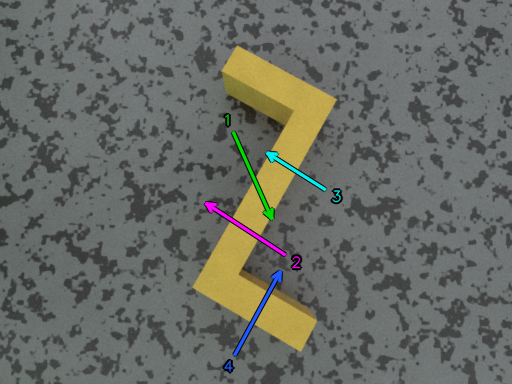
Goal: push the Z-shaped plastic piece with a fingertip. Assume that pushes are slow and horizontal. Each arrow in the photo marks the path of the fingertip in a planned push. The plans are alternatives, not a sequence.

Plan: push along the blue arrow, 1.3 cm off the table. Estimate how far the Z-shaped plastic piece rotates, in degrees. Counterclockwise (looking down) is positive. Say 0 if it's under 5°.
10

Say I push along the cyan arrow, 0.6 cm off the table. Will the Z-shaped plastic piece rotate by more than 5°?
Yes

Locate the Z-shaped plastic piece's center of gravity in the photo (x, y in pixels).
(266, 193)
